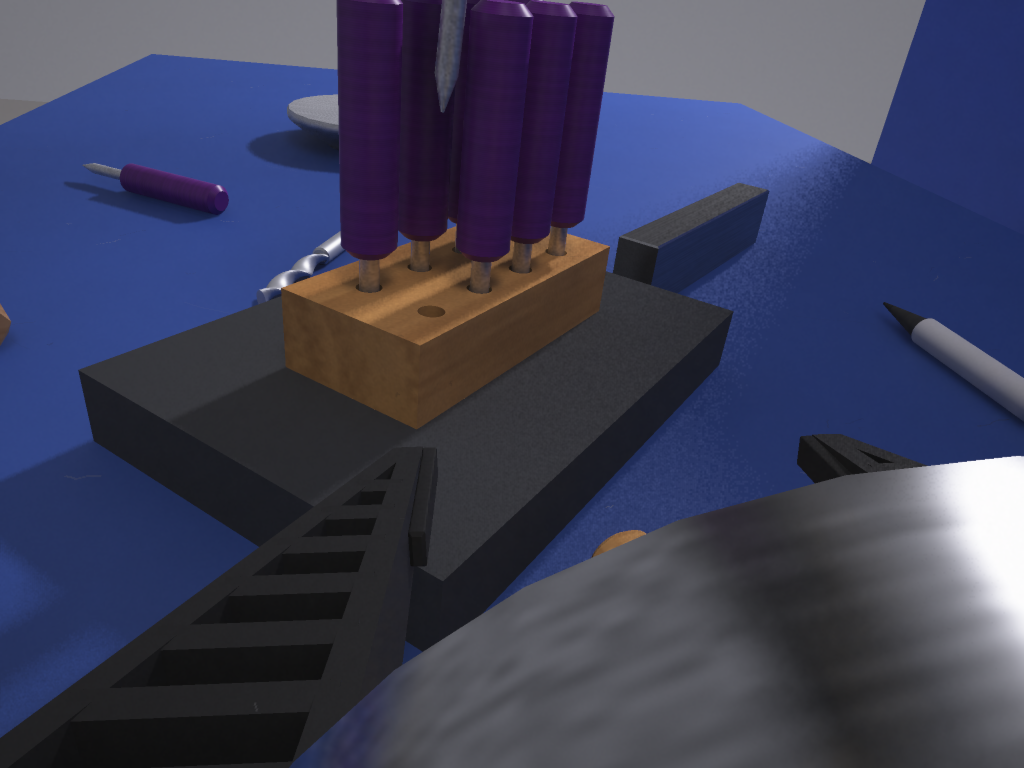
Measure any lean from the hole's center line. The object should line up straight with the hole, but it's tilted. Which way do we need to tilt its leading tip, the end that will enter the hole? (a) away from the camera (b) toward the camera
a
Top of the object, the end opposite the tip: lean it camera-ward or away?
Camera-ward
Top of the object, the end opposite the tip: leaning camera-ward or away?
Away
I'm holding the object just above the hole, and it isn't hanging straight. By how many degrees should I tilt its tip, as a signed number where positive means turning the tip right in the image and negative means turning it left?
4°
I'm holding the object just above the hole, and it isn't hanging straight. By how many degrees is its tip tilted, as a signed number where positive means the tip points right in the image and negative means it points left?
-4°
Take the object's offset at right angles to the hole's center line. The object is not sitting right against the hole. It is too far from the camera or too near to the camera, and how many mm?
Too far from the camera, by 4.3 mm.
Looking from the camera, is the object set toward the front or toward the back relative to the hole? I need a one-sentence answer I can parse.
It is set toward the back.
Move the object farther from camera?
No
